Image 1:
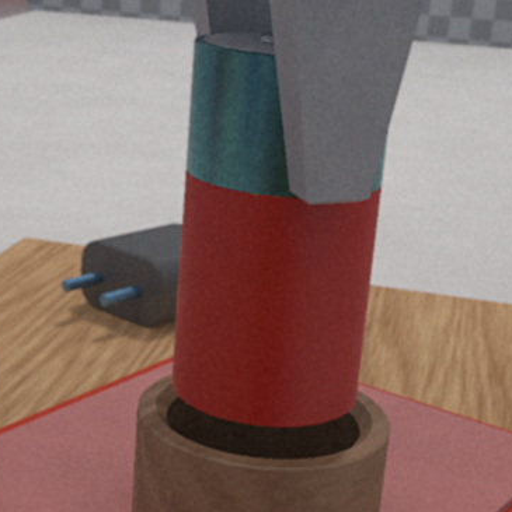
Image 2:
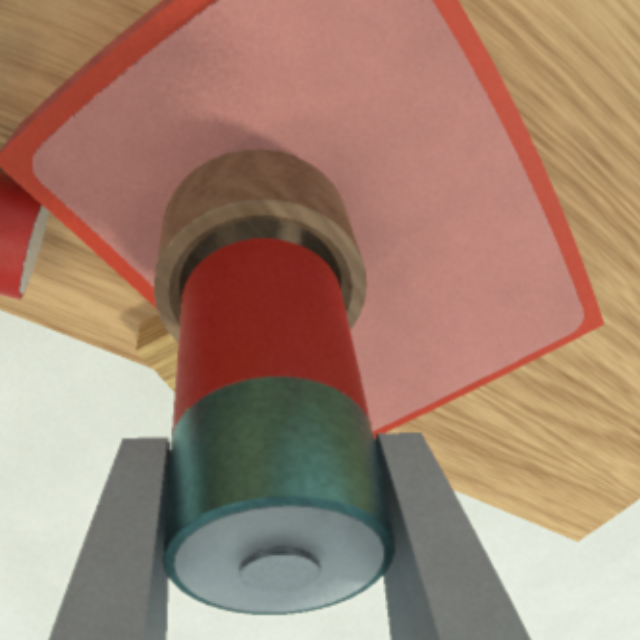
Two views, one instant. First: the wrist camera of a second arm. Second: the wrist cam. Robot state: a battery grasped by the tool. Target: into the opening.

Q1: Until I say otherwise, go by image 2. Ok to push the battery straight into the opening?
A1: Yes. It's lined up and straight, so slide it straight in.

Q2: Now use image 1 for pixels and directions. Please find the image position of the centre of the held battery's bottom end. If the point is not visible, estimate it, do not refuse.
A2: [263, 389]

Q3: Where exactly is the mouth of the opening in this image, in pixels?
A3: [263, 410]

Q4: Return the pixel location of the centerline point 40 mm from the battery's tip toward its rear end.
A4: [283, 170]

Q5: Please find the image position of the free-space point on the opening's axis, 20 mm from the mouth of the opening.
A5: [273, 305]

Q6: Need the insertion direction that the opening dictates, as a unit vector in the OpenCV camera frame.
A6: [-0.06, 0.95, 0.31]

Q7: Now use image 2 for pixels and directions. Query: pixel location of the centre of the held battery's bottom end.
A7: [261, 305]

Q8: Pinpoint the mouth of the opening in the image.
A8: [261, 295]

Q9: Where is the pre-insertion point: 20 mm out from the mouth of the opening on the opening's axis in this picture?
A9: [265, 357]

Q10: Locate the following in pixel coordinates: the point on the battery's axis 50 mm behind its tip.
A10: [275, 504]

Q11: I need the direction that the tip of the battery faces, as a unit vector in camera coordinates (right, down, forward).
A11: [0.00, -0.74, 0.67]

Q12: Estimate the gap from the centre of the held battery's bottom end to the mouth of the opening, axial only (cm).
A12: 0.4 cm

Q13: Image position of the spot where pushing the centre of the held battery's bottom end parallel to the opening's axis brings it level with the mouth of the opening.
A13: [260, 294]

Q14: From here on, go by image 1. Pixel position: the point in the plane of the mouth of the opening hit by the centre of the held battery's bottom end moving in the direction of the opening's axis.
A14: [261, 410]
